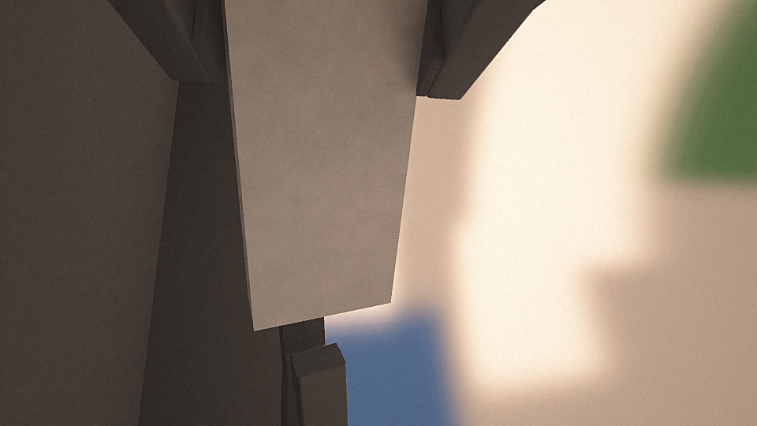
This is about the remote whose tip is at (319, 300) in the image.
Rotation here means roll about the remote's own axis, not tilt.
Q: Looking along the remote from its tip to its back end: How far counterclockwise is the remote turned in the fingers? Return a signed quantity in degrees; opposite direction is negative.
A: -16

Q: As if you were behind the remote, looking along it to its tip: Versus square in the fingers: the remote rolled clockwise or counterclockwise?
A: counterclockwise
